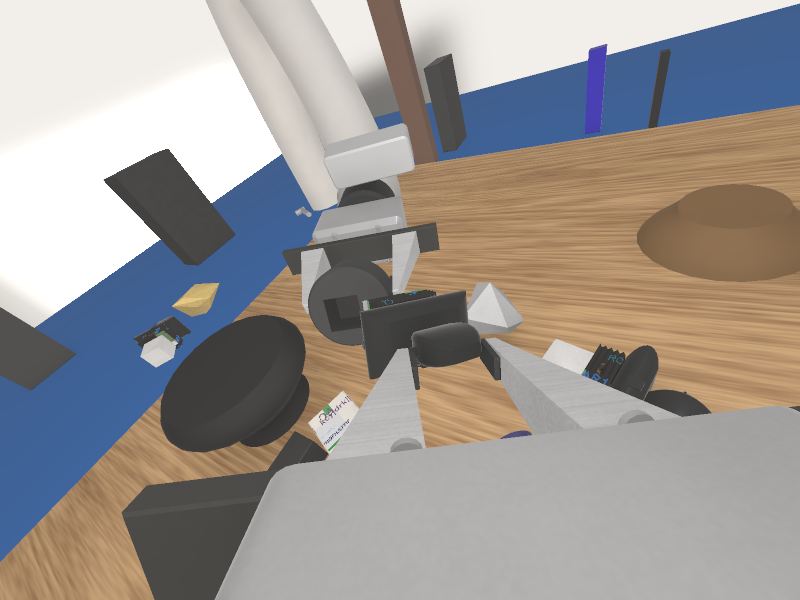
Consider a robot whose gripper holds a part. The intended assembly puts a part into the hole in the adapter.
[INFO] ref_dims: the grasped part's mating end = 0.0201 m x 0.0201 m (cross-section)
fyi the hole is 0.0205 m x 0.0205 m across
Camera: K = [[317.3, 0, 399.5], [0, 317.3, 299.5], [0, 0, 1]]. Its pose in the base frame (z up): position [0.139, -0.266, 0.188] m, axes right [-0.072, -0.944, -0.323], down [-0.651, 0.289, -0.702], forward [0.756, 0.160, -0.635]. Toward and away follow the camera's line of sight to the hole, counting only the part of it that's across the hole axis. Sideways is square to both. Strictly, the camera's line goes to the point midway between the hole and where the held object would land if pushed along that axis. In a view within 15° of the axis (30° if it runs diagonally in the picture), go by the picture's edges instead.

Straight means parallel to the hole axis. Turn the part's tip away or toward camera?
toward
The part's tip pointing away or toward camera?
away
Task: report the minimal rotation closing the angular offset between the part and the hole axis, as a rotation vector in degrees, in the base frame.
[-13, 1, -28]
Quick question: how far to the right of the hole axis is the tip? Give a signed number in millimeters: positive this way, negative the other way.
19
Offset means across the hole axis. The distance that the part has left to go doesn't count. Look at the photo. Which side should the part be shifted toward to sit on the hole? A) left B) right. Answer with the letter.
A
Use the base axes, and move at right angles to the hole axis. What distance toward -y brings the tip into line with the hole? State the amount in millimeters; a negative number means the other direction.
-25
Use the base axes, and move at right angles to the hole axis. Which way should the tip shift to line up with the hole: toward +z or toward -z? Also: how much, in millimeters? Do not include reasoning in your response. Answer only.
+z, 3 mm
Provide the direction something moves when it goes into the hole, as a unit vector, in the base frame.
[0.91, 0.00, -0.41]
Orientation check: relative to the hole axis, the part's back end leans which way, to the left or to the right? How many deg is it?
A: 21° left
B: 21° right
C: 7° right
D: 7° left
B
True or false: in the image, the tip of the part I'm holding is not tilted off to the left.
False
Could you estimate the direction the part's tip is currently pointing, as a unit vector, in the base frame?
[0.79, 0.51, -0.34]
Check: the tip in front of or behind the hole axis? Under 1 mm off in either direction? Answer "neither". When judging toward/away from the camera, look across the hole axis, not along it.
In front
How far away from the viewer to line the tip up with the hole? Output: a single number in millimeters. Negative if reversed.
16
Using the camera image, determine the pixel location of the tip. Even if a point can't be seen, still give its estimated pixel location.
(382, 315)
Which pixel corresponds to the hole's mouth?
(343, 313)
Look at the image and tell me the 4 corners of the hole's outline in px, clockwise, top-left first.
(323, 300), (356, 294), (364, 327), (331, 332)
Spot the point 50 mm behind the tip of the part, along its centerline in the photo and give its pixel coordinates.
(430, 337)
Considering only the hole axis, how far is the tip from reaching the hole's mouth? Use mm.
16 mm
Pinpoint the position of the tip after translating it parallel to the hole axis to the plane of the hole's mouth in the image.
(385, 306)
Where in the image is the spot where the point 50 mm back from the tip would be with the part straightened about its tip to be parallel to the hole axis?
(366, 361)
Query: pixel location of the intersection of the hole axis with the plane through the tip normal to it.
(337, 323)
